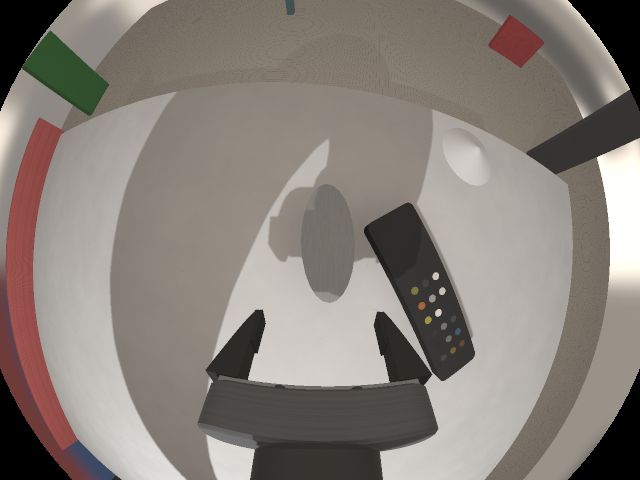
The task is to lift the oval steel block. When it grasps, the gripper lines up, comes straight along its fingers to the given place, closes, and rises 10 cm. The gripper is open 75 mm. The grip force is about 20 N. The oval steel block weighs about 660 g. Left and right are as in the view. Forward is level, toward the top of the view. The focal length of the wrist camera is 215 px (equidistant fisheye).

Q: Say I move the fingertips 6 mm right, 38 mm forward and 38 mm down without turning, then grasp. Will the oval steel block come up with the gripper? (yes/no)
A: yes

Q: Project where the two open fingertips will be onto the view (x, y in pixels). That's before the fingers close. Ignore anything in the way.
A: [282, 260] and [371, 262]

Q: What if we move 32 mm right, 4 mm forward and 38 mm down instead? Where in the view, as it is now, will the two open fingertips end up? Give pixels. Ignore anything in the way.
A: [313, 301] and [399, 300]

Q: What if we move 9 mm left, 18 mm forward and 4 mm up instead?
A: [249, 290] and [364, 293]

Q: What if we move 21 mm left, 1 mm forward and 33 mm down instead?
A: [250, 303] and [339, 306]

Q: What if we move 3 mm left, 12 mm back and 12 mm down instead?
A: [264, 327] and [366, 329]
